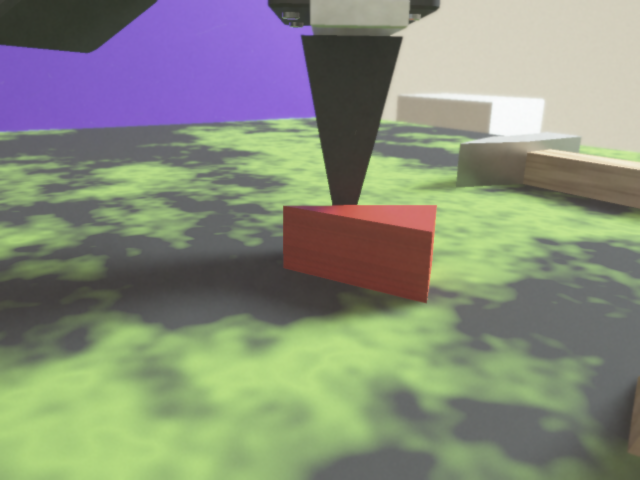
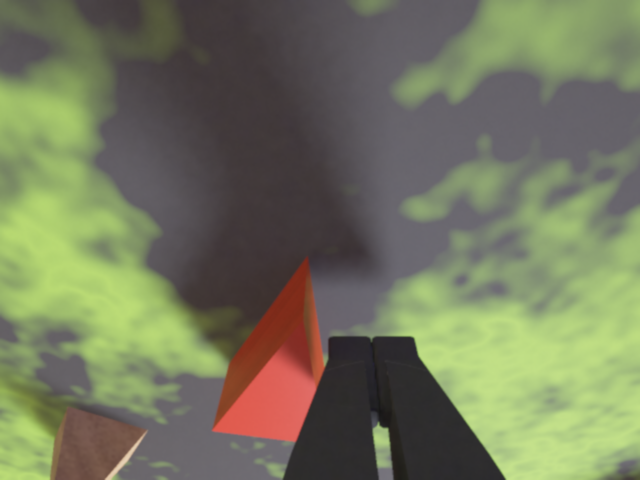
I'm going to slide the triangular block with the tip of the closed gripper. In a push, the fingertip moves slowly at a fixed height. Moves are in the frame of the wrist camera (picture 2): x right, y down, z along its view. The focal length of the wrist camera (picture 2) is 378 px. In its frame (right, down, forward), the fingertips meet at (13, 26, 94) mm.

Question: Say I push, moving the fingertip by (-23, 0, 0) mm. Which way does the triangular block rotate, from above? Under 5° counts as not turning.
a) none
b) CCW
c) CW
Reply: b
